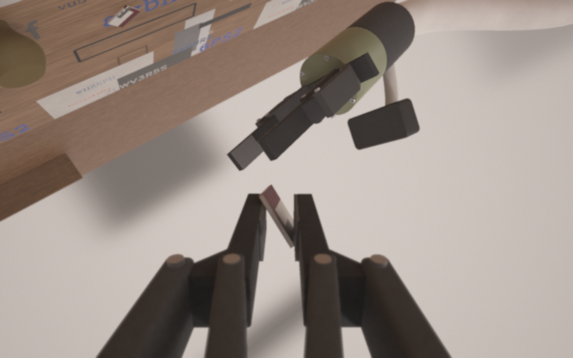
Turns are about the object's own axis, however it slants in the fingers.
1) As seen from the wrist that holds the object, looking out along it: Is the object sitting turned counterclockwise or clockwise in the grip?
Counterclockwise

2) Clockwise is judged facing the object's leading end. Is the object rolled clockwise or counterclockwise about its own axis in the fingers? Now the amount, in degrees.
Clockwise, 31°

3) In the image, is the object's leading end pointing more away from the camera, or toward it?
Away
